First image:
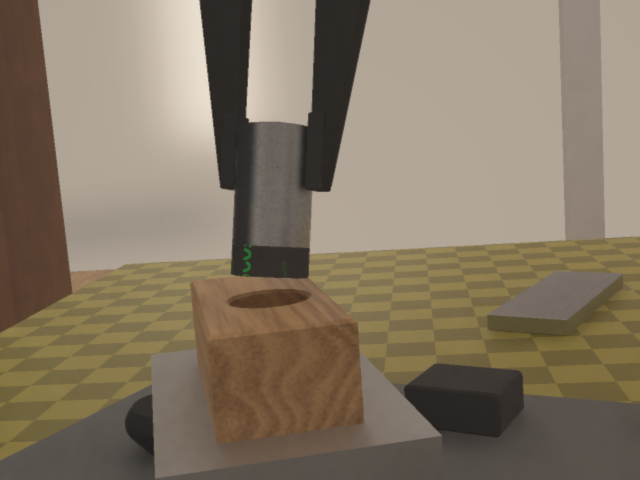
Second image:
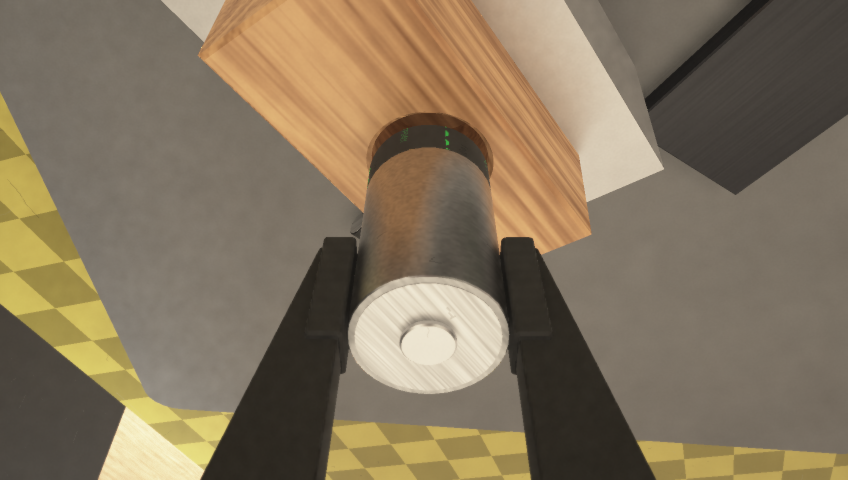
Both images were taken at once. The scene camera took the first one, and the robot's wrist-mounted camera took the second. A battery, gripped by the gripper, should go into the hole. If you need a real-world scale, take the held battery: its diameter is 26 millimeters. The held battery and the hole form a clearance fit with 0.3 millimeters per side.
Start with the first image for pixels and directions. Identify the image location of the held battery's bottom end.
[269, 276]

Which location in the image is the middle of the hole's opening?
[268, 298]

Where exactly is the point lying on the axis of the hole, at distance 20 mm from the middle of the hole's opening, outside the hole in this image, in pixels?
[263, 238]

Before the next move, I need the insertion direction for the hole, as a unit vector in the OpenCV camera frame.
[0.07, 0.99, 0.15]

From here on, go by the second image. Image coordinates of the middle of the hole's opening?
[429, 163]

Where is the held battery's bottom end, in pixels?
[428, 178]

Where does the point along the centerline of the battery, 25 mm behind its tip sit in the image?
[428, 246]

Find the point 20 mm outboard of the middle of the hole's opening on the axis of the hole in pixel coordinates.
[425, 227]

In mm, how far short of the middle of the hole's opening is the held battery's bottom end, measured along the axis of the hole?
6.9 mm

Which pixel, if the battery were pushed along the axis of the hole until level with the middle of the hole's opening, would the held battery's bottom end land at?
[430, 157]

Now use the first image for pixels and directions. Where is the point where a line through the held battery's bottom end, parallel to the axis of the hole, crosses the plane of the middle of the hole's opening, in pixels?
[271, 296]

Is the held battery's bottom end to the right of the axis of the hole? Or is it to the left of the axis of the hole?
right

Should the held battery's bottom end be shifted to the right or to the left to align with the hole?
left

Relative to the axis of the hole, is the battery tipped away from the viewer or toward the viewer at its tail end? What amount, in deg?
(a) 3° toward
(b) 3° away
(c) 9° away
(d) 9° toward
c

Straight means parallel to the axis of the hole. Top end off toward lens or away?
away

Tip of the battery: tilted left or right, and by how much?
Left by 7°

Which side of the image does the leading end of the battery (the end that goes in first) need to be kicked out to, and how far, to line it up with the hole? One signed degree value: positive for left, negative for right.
-7°

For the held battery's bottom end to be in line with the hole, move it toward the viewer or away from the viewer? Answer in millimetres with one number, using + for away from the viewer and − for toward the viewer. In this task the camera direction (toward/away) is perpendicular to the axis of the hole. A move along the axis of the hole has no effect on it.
-1.6

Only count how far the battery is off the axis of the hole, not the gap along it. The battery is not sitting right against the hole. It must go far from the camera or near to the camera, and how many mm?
Near to the camera, by 1.6 mm.
